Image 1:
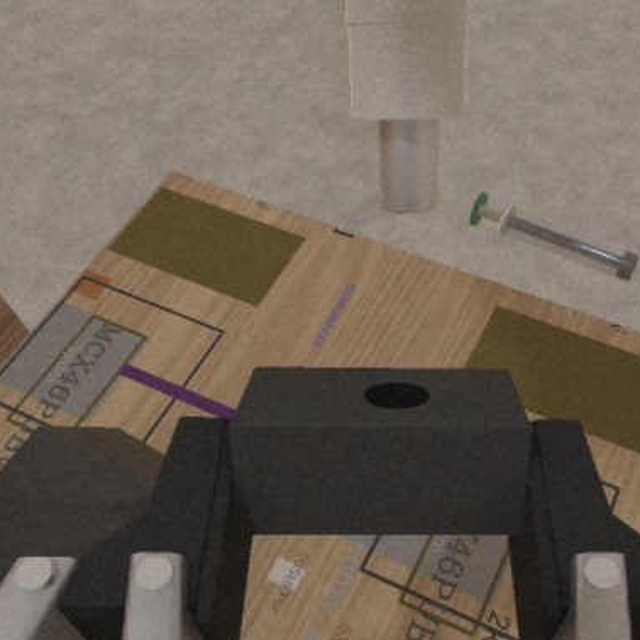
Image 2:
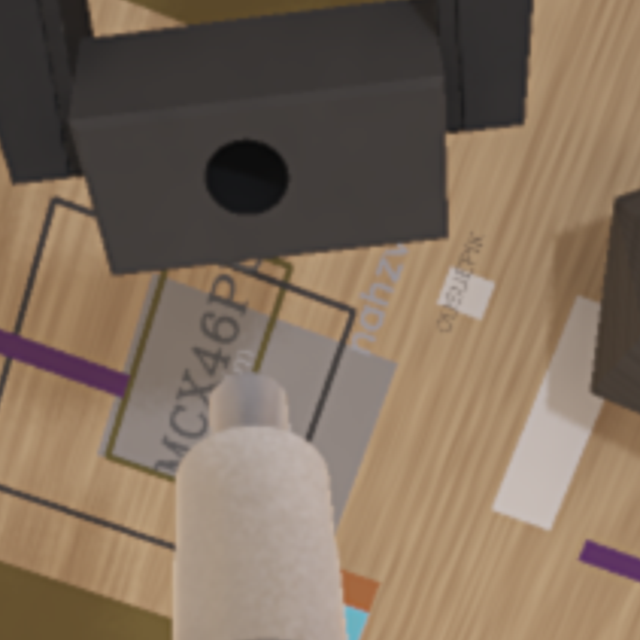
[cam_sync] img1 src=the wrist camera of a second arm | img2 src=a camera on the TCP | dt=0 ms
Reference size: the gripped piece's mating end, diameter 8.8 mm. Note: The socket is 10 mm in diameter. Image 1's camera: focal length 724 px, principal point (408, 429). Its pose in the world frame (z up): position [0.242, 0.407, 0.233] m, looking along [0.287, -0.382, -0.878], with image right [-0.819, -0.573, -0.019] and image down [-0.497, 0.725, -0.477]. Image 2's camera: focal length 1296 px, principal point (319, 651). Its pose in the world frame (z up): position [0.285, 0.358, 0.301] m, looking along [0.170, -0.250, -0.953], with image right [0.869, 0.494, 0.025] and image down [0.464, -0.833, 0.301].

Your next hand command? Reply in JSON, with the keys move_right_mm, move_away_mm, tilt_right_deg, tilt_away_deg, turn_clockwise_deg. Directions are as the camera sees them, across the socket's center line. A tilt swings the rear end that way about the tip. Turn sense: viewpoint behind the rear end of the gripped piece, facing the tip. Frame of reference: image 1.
{"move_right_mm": -1.3, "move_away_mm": -11.6, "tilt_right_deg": 2, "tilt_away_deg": -1, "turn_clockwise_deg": 0}
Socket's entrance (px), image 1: (396, 395)
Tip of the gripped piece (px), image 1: (409, 208)
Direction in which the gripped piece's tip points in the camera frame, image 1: [0.01, 0.90, 0.43]
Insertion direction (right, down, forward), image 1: [-0.02, 0.89, 0.45]
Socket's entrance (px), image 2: (246, 178)
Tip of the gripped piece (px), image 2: (248, 400)
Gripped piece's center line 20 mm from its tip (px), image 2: (254, 532)
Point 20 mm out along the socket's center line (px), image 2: (247, 283)
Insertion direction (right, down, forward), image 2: [-0.04, -0.79, 0.61]
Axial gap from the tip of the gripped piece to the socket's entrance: 26 mm
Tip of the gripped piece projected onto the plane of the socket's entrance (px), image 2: (247, 262)
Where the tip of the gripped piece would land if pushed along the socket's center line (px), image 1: (405, 367)

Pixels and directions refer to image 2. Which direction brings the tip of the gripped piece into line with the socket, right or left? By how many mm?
0 mm
